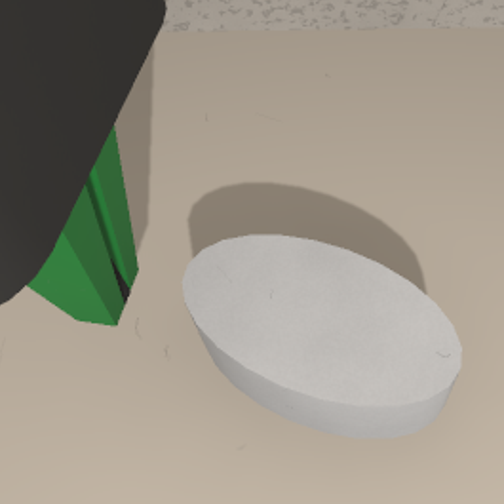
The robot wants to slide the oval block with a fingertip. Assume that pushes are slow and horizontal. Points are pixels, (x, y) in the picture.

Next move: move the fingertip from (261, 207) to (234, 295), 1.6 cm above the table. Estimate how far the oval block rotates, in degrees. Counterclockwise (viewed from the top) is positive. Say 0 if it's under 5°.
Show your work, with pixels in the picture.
In the picture, it goes mostly down.
The center of mass is at (319, 336).
The push's line passes left of the center of mass.
Pushing down, left of the center of mass, turns it counterclockwise.
Answer: 26
